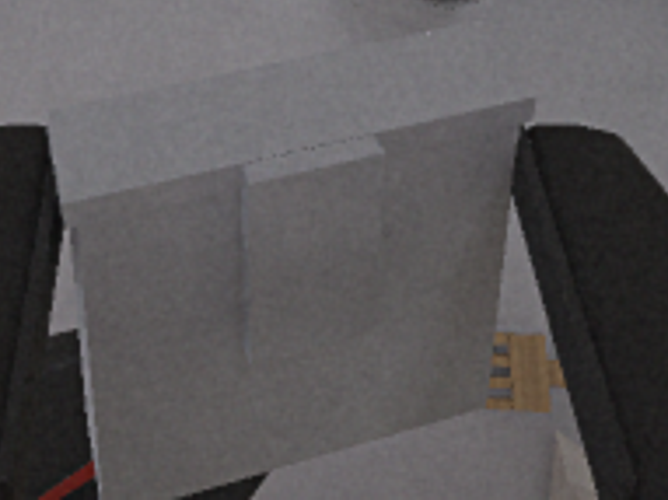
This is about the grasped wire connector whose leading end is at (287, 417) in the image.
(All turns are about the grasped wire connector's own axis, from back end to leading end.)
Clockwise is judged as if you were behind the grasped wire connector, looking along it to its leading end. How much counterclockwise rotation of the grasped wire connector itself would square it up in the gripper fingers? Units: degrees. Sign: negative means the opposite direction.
-16
